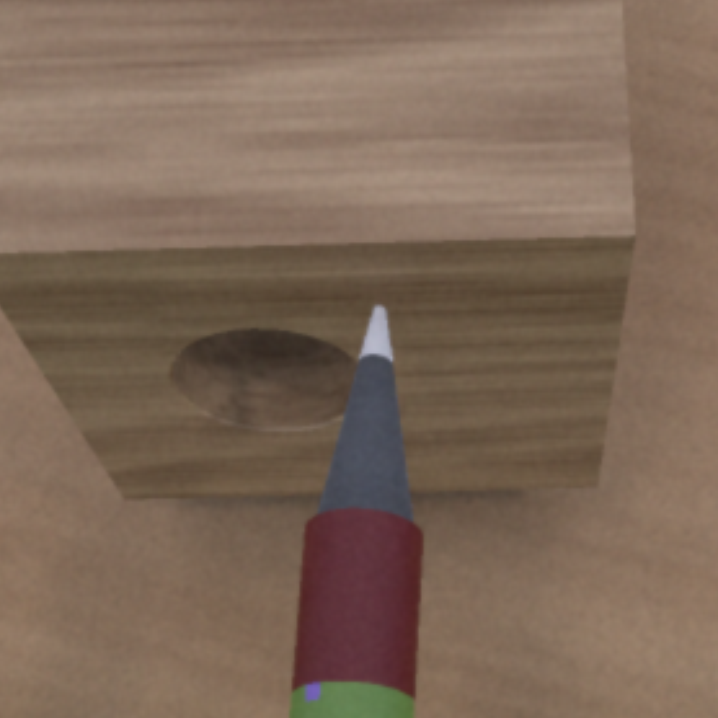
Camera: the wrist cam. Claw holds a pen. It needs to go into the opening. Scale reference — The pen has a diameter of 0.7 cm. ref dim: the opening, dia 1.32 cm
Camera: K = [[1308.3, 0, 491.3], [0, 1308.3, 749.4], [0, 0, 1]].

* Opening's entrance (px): x=270, y=384
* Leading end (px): x=379, y=309
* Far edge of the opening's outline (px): x=273, y=430
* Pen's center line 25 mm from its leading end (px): x=353, y=692
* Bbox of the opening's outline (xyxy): [173, 330, 366, 430]
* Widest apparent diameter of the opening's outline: 194 px
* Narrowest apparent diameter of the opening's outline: 99 px
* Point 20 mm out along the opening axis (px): x=264, y=658
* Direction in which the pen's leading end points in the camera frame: [0.04, -0.96, 0.26]
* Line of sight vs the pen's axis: 56 degrees
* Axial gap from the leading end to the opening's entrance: 0.6 mm
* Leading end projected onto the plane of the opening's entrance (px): x=379, y=300
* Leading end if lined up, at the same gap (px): x=270, y=392

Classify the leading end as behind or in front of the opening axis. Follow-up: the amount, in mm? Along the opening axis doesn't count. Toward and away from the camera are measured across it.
In front, 10.6 mm

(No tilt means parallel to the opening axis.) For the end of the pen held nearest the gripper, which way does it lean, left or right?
left

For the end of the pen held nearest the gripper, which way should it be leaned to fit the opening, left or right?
right

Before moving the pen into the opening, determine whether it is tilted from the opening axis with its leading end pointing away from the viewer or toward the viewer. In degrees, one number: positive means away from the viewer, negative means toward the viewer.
0

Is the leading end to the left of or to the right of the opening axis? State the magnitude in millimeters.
Right, 7.0 mm

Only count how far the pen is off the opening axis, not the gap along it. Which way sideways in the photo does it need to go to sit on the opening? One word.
left
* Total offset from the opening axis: 12.7 mm
